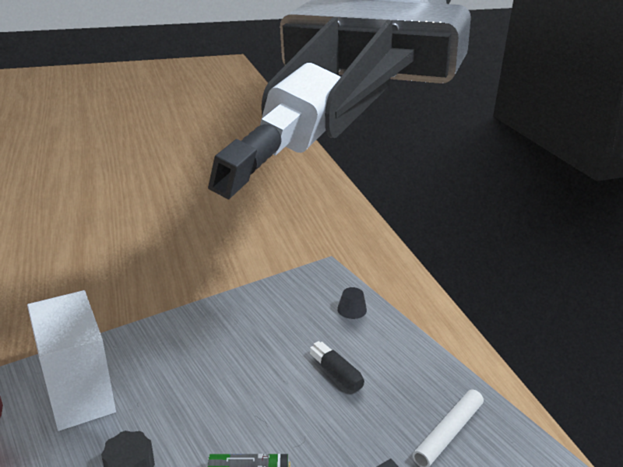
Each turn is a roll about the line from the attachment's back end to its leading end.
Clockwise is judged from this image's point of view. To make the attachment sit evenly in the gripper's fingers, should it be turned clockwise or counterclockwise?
Counterclockwise
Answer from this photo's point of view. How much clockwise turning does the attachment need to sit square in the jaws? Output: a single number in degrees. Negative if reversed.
-19.6
